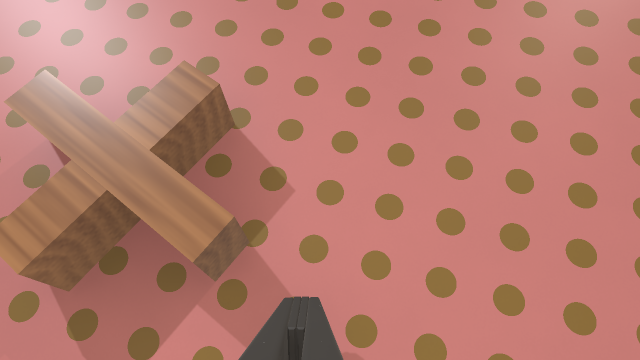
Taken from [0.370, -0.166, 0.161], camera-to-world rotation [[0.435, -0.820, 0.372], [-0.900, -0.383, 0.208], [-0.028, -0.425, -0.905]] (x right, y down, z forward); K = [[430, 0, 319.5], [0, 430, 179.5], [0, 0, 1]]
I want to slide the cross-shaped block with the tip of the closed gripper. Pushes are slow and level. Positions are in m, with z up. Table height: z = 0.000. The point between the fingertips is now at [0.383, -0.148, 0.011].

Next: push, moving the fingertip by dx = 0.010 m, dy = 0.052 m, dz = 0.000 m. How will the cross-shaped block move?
It slides along with almost no turn.
